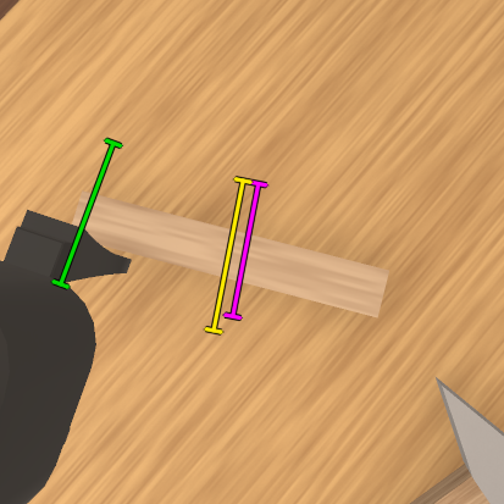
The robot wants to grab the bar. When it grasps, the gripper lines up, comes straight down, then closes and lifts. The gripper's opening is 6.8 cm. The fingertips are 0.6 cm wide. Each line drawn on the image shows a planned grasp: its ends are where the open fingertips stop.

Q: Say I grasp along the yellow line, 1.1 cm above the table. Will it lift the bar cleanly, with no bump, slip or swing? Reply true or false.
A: true
